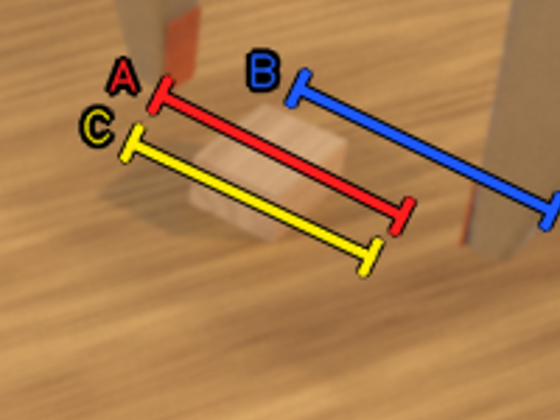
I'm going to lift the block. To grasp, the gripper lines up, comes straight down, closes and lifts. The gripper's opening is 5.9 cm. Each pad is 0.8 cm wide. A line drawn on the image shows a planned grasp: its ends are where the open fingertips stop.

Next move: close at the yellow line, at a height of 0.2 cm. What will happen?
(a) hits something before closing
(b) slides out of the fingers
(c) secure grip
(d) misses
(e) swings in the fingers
c
